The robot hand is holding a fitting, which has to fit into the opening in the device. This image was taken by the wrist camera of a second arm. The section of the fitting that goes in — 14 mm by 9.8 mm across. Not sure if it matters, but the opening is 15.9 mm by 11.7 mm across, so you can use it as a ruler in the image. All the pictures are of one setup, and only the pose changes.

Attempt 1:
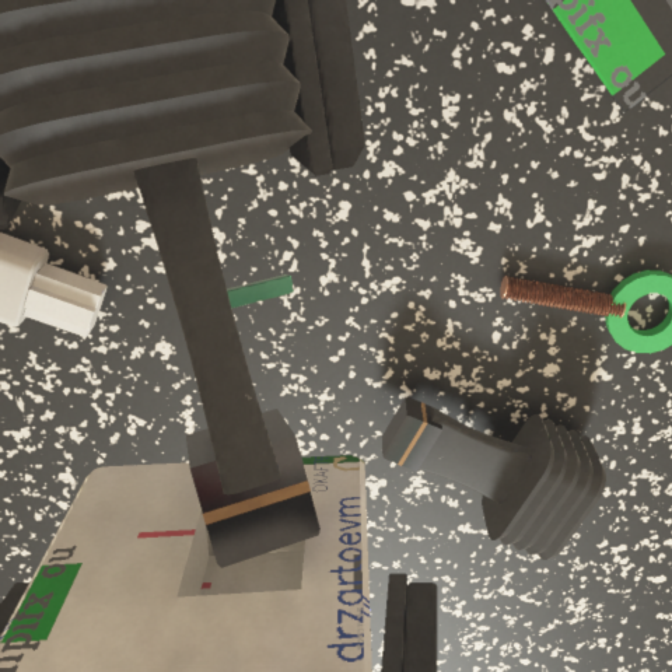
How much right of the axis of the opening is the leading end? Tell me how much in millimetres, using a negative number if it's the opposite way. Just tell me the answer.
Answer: 1.6

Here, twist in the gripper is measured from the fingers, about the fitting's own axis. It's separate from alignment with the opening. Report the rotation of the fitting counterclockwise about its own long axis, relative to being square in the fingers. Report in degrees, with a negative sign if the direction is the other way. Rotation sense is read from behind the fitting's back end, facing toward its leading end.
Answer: 0

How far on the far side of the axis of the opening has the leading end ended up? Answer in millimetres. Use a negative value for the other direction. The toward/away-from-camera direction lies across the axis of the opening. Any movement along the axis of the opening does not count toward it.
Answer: -2.7
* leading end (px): (263, 528)

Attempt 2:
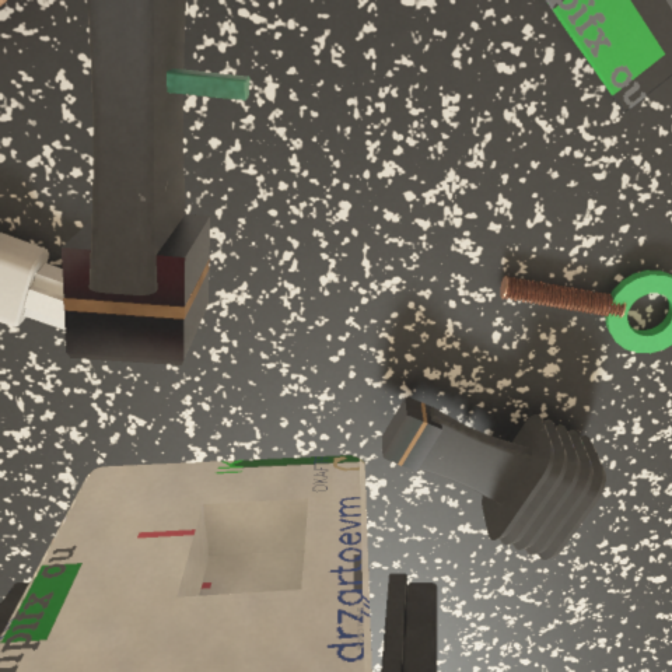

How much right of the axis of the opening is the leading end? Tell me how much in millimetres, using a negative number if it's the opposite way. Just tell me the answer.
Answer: -7.6
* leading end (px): (143, 333)
